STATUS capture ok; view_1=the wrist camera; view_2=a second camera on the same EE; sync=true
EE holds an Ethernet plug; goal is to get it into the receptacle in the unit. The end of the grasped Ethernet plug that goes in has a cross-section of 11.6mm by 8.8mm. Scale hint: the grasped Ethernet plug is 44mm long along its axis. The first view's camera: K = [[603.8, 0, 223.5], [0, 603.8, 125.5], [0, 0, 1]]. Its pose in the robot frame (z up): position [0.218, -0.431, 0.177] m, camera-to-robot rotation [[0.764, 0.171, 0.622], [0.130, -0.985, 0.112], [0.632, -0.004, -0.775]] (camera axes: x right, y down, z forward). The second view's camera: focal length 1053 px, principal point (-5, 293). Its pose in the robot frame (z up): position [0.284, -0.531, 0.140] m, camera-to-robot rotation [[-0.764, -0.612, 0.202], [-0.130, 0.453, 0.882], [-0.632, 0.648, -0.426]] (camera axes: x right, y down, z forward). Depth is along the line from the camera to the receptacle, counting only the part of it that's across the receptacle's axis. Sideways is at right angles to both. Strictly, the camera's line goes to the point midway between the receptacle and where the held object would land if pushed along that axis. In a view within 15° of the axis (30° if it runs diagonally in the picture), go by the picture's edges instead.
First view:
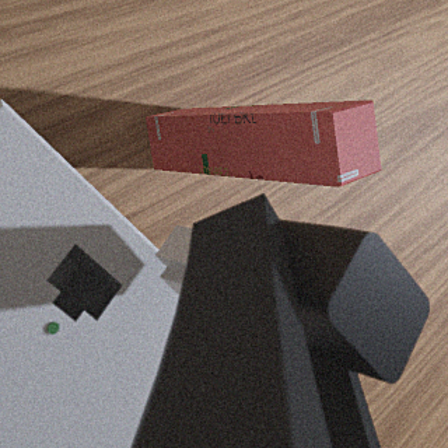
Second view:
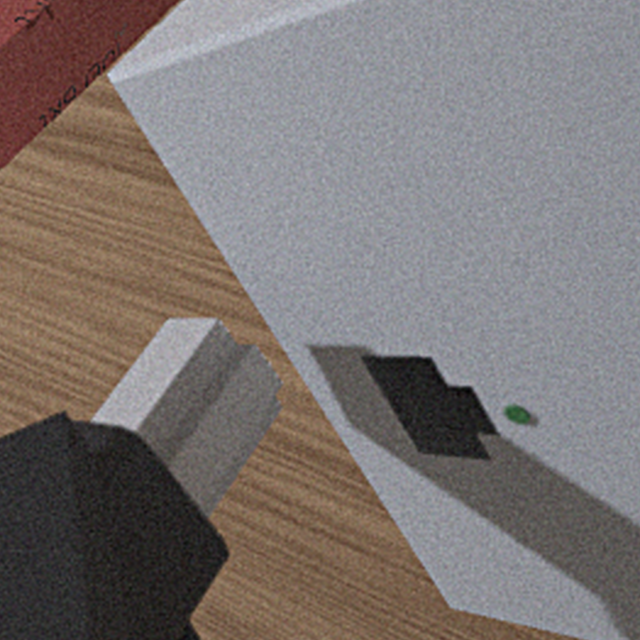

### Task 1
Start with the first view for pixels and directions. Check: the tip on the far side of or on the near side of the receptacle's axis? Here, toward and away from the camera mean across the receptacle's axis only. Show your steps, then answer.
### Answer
The first view: tip at (185, 259), receptacle at (86, 282)
The second view: tip at (226, 361), receptacle at (425, 407)
Let g be the gap along the axis, d the offset away from the first view's camera, and s the offset downward in the first view
s ≈ -9.2 mm
In the first view it looks 14.3 mm out along the axis: 0.49 g + 0.87 d + 0.07 s = 14.3
In the second view it looks 5.8 mm out along the axis: 0.82 g - 0.25 d - 0.51 s = 5.8
Solving: g = 5.6 mm, d = 14.0 mm
So: far side
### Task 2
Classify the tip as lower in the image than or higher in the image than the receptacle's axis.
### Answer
higher
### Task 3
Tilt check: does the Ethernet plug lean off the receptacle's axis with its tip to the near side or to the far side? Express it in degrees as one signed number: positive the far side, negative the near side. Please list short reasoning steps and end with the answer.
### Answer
Tip at (185, 259)
30 mm back along its center line: (303, 288)
If it were straight, that would be at (309, 295)
The difference has a component of 7.7 px to the near side
At about 4.83 px/mm, that's 7.7 / 4.83 = 1.6 mm
Its tail end leans asin(1.6 / 30) = 3° that way, so its tip points to the far side
So: +3
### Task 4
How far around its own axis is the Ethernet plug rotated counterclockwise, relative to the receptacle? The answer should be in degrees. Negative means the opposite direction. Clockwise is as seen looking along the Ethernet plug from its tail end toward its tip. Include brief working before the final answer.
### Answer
Across its tip, its midline runs from (171, 280) to (199, 240)
Matched to the receptacle, that would run from (171, 280) to (199, 239)
So it's rolled about 1° clockwise
So: -1
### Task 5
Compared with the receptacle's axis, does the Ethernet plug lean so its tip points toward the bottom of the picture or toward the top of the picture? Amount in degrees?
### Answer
down, 1°
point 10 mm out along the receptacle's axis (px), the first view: (115, 295)
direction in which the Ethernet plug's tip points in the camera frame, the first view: [-0.60, 0.04, 0.80]
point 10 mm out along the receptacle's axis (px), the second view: (371, 489)
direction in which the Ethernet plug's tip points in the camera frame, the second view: [0.60, -0.69, 0.41]
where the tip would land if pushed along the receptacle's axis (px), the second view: (257, 321)
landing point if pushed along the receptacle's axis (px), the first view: (168, 254)
